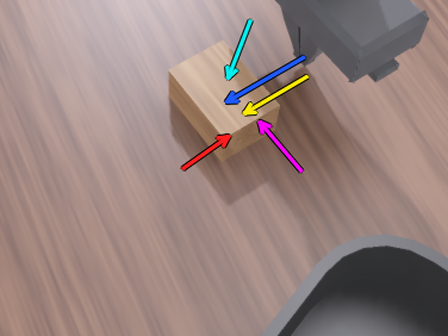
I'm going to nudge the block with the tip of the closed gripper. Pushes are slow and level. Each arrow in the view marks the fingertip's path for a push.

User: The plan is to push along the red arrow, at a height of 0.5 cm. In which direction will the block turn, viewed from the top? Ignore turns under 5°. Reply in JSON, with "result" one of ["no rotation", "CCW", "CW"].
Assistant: {"result": "CCW"}
